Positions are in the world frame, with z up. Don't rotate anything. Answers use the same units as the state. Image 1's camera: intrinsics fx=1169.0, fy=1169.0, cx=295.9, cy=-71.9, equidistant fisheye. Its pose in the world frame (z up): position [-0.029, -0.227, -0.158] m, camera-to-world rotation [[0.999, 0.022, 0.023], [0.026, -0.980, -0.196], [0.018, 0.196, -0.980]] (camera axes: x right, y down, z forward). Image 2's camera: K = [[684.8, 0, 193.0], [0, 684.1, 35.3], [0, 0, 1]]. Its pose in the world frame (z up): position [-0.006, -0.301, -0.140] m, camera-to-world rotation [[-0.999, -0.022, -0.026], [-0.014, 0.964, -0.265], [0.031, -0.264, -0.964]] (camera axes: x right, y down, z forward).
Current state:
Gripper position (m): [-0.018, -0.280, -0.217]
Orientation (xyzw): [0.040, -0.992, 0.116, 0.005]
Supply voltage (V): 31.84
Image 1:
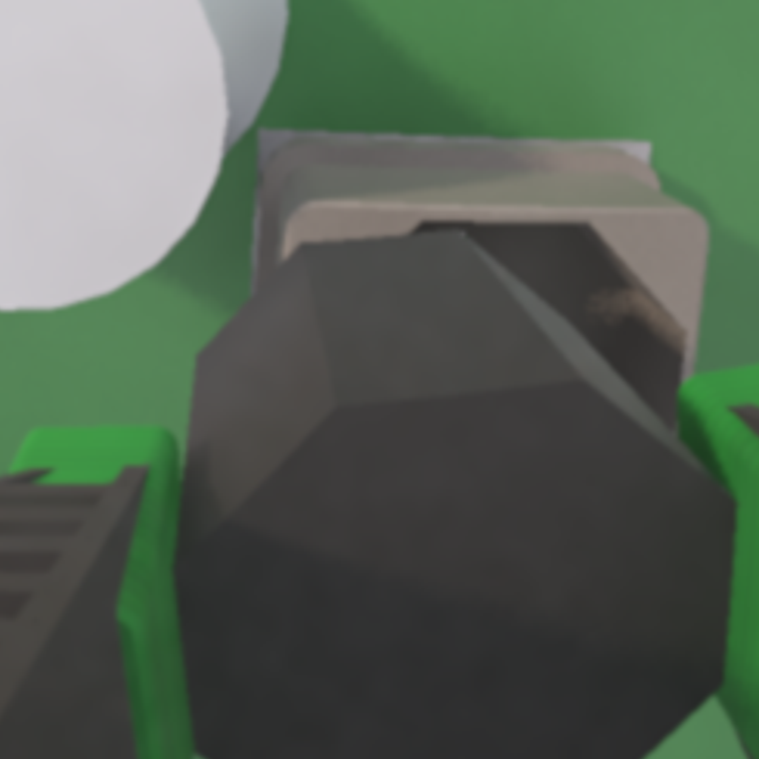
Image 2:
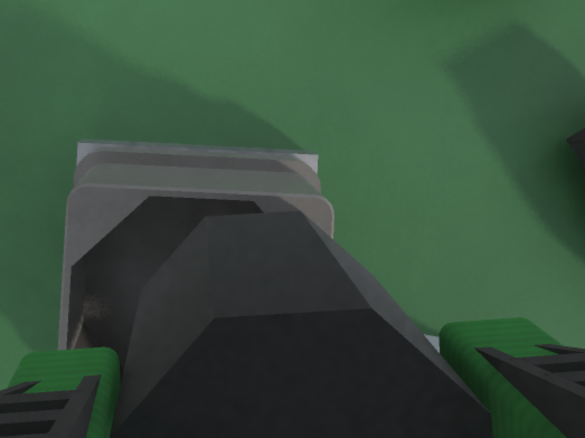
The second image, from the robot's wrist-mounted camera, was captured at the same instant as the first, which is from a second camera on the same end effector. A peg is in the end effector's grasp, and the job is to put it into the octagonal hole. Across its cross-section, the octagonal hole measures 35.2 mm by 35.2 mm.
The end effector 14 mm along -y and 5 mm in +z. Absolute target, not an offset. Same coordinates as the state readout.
[-0.018, -0.294, -0.212]

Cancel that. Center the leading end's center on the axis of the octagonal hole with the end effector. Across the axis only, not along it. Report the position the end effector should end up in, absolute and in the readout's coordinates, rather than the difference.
[-0.009, -0.280, -0.217]
